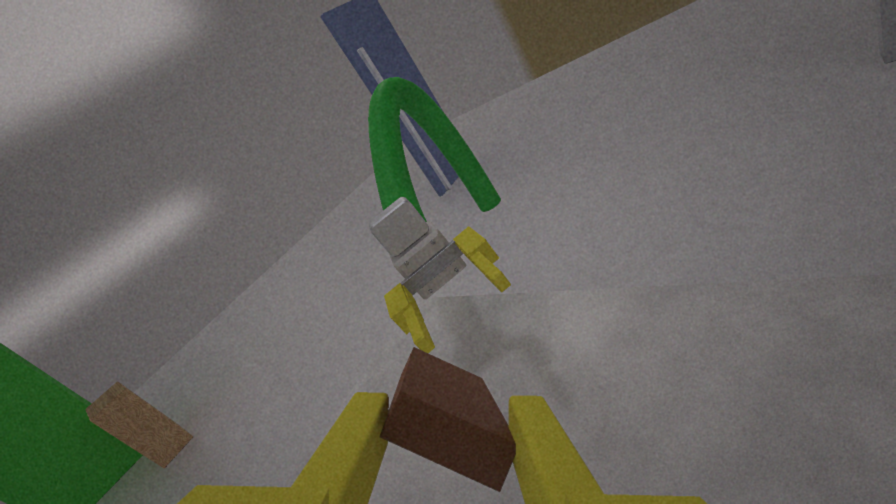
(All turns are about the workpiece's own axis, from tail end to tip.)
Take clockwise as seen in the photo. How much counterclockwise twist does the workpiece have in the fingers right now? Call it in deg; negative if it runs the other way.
-23

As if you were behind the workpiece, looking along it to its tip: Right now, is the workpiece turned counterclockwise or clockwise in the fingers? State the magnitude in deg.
Clockwise, 23°

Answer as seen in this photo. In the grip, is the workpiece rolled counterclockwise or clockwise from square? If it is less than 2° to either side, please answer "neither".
Clockwise

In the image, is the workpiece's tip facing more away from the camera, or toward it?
Away
